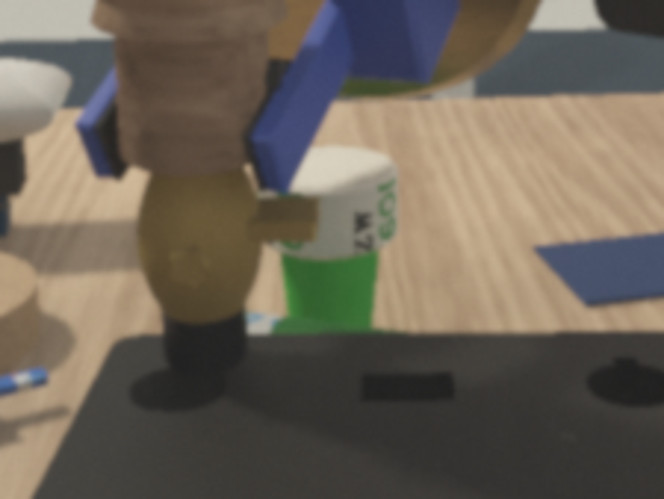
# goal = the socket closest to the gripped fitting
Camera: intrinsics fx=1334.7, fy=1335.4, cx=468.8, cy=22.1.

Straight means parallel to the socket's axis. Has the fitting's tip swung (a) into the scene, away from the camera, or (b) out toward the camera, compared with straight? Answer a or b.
a

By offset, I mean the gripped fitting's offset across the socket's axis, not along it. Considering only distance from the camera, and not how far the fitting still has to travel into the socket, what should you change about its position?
Move it closer to the camera

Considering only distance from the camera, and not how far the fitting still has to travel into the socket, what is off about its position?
It is too far from the camera

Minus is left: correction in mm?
-4.0 mm
